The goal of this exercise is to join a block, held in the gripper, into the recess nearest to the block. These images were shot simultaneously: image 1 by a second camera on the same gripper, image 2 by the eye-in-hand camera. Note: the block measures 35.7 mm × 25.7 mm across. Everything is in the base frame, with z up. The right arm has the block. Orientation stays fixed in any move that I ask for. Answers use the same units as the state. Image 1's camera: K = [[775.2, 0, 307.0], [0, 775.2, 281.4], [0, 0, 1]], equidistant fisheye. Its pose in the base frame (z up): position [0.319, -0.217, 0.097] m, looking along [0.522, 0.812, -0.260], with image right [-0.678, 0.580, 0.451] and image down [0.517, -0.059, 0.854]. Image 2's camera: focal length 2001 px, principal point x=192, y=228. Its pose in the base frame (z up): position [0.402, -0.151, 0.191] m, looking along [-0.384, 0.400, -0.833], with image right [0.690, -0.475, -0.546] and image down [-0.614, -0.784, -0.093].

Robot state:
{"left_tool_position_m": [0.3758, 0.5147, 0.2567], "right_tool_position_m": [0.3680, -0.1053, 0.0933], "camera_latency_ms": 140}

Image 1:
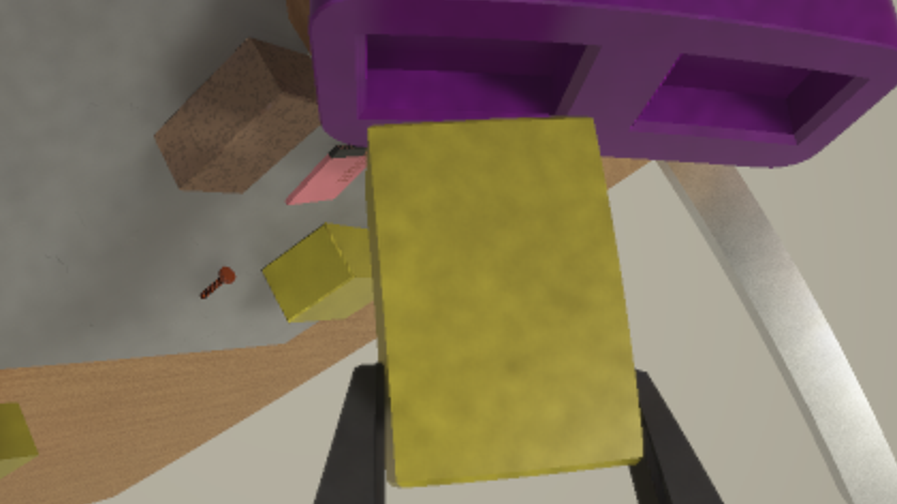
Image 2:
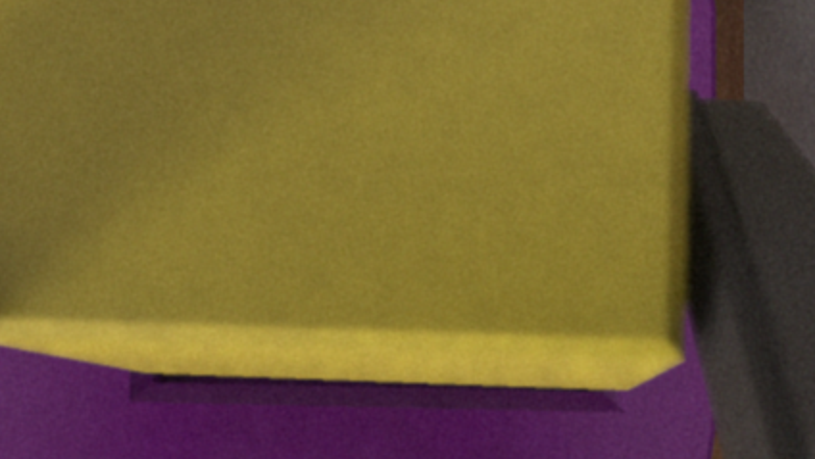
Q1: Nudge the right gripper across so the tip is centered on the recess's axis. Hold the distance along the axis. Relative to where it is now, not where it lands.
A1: [0.0000, 0.0005, 0.0002]
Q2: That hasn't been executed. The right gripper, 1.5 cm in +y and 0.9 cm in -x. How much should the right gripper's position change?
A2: [-0.0090, 0.0150, 0.0000]
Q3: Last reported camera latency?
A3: 140 ms
